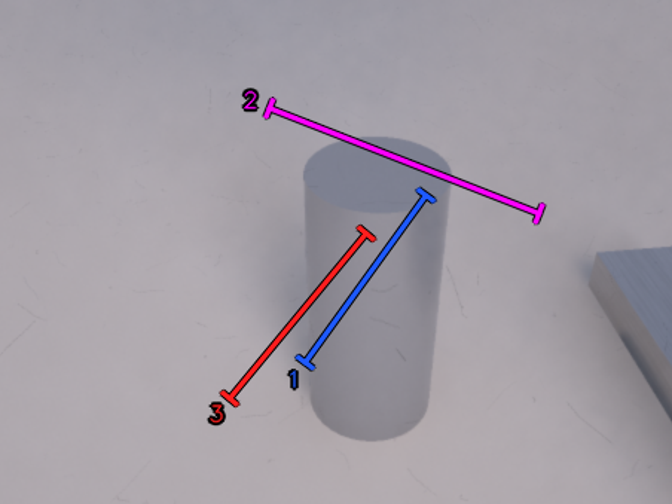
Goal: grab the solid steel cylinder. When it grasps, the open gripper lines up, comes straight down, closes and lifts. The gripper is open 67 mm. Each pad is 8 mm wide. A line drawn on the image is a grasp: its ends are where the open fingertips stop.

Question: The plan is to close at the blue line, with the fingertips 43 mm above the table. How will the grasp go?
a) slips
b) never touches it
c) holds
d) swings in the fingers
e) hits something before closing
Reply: c
